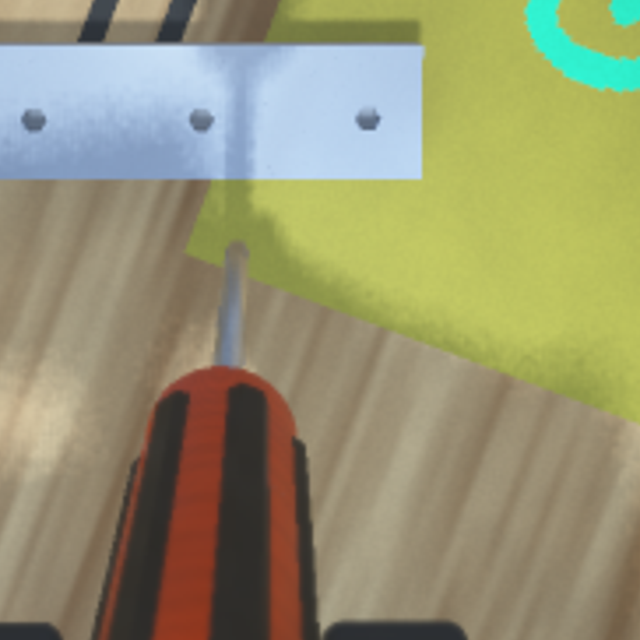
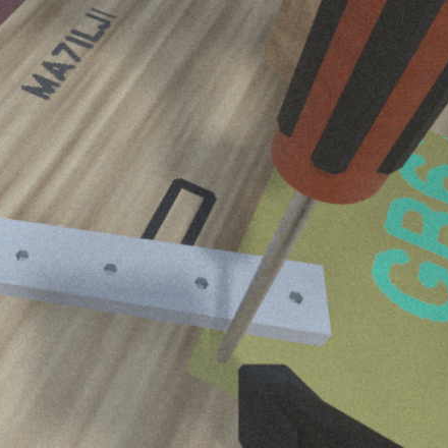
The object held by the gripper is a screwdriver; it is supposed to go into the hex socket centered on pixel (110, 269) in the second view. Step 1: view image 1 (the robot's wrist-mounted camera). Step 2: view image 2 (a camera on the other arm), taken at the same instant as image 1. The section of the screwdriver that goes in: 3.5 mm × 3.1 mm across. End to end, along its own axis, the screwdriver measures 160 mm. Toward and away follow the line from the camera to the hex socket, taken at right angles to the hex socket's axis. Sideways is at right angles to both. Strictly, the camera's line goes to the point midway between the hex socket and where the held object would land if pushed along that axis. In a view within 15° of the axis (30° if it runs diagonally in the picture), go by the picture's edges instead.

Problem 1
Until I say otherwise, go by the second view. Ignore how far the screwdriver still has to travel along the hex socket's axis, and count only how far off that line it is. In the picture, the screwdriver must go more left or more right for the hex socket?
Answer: More left

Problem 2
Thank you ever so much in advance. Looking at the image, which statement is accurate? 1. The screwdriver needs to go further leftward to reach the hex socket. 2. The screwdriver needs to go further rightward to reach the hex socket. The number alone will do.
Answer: 1

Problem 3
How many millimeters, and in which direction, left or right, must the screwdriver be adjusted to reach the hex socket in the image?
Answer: 33.9 mm, left

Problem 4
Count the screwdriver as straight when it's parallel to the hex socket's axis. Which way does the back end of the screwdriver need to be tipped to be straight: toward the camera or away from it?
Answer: The back end needs to be tipped away from the camera.

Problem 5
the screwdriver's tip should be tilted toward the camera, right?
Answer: yes

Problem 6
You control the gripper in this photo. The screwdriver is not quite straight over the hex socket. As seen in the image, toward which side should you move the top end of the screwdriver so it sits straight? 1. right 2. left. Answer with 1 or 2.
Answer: 1

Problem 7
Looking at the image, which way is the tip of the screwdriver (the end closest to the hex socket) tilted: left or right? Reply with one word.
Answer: right

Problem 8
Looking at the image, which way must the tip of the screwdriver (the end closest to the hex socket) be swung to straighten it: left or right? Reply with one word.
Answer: left

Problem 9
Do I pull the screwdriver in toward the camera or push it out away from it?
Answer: Push it out away from the camera, 11.8 mm.

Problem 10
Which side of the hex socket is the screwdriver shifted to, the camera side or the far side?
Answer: The camera side, 11.8 mm.

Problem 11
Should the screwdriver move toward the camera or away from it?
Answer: away
